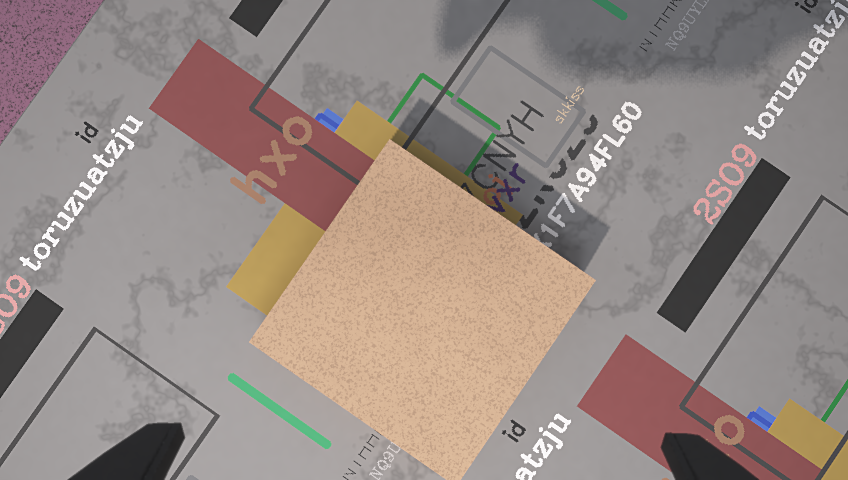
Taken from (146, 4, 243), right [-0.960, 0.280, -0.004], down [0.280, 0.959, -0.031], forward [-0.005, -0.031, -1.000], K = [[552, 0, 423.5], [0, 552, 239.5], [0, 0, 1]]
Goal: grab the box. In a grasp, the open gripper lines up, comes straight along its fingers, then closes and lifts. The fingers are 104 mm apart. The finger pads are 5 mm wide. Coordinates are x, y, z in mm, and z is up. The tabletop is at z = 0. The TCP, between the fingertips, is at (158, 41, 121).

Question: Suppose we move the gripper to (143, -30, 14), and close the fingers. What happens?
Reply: It slips out as the fingers close.

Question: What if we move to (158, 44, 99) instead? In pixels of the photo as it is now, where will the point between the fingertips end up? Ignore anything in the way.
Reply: (426, 417)

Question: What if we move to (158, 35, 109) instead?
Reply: (416, 394)

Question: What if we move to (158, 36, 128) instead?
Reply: (415, 419)

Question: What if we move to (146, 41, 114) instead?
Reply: (469, 410)
